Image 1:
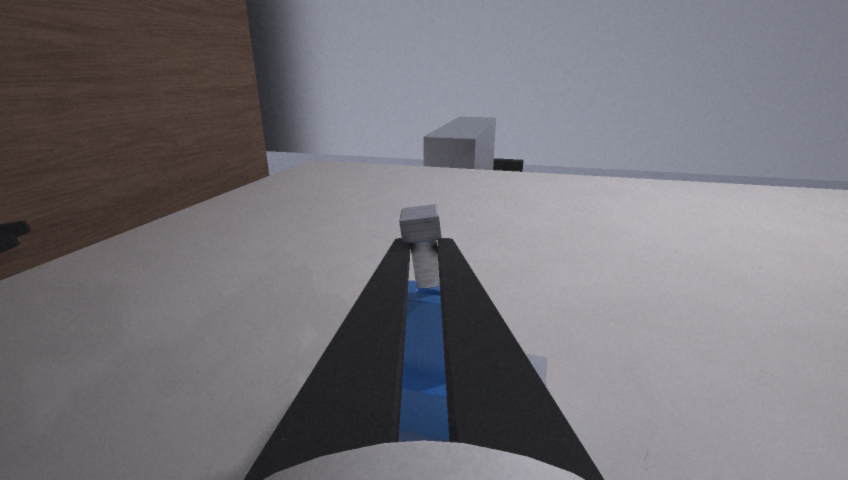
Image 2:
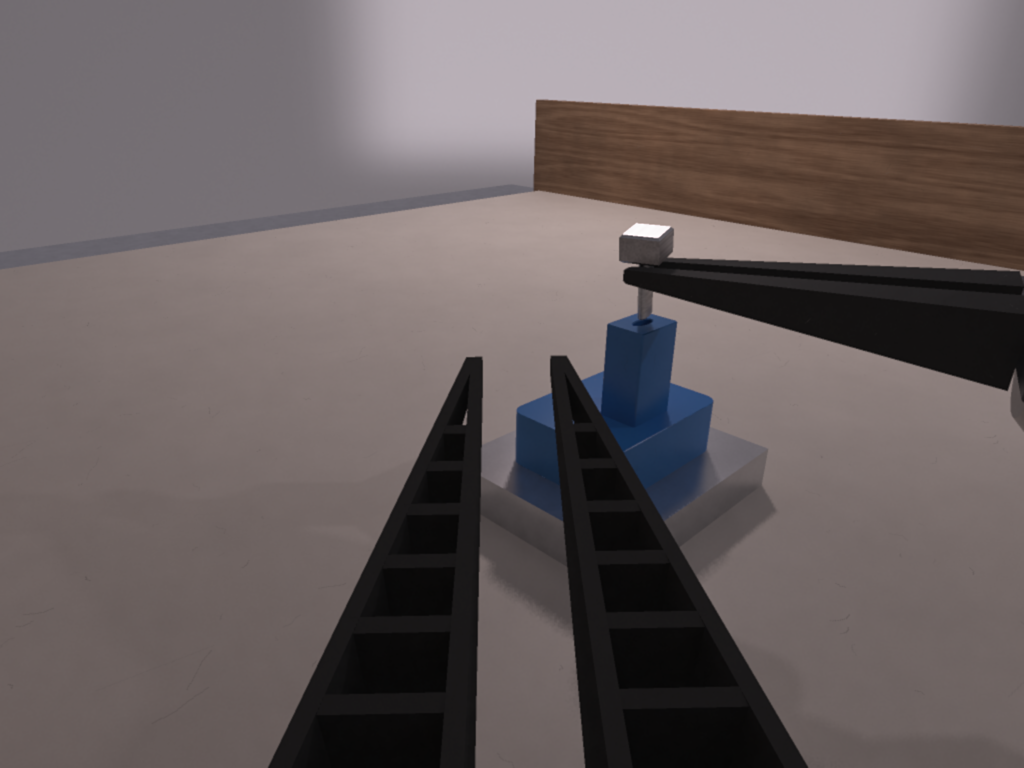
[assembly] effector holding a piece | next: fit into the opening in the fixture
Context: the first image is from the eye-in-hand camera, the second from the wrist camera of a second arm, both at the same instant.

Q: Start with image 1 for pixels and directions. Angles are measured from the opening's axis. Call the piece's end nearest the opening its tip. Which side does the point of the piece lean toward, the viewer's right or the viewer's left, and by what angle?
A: The viewer's right, 7.2°

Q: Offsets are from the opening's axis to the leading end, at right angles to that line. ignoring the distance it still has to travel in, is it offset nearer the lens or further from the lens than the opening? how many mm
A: nearer the lens, 1 mm

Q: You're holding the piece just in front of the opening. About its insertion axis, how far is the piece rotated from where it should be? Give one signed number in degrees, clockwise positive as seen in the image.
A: -15.2°

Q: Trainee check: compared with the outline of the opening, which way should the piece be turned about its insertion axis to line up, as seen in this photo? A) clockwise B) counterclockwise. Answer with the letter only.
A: A
